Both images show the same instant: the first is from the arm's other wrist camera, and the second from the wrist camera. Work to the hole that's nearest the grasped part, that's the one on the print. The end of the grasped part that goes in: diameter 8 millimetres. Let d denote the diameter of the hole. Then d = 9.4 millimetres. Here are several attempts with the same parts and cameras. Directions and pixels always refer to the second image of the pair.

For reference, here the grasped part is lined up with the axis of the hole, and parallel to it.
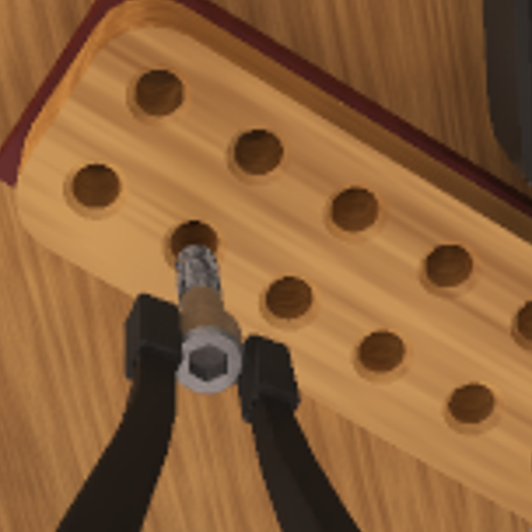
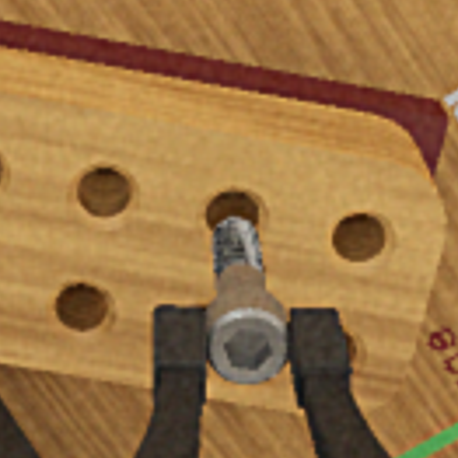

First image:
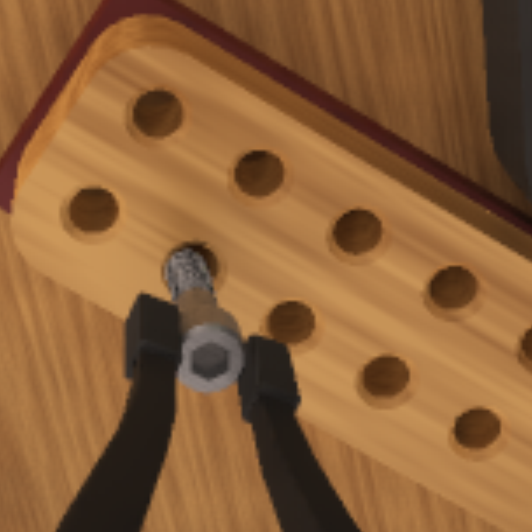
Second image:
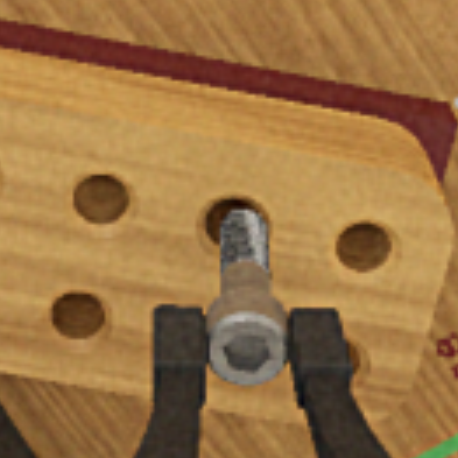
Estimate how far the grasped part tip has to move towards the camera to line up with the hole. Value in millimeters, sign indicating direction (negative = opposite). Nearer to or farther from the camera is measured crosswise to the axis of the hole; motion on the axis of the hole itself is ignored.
0.2

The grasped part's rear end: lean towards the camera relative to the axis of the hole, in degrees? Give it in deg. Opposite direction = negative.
-2
